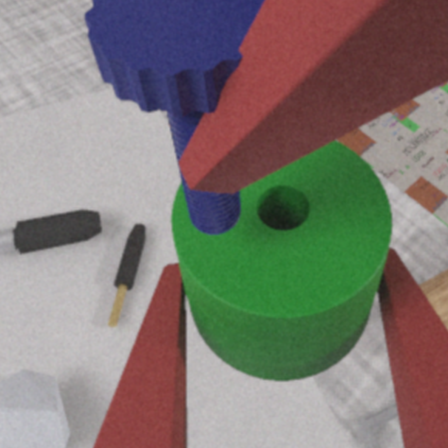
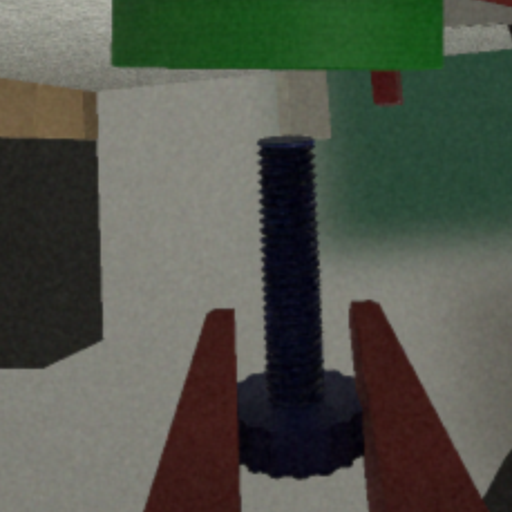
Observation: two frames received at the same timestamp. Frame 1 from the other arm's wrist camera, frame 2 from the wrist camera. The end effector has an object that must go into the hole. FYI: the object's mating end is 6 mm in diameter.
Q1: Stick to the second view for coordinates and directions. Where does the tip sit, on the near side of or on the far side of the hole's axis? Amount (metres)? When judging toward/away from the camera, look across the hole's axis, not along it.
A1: far side, 0.0096 m

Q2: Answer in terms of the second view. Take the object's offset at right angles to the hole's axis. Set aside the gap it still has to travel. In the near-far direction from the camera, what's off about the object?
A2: It's too far from the camera.

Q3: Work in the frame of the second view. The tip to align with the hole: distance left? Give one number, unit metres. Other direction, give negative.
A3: 0.0007

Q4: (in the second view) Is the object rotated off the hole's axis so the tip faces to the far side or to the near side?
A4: near side

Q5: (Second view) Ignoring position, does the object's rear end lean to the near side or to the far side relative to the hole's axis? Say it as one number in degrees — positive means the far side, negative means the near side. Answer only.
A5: 2
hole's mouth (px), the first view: (283,207)
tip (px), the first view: (215,212)
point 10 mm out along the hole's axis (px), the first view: (284,158)
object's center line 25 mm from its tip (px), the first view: (190,51)
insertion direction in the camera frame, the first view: [0.01, 0.72, 0.70]
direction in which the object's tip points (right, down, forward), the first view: [0.02, 0.68, 0.74]
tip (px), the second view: (285,139)
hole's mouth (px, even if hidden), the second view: (278,67)
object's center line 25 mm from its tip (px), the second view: (295,391)
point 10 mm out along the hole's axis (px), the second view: (277,183)
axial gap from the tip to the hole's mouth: 0.0072 m
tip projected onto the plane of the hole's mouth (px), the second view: (286,66)
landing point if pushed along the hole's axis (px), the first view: (219,245)
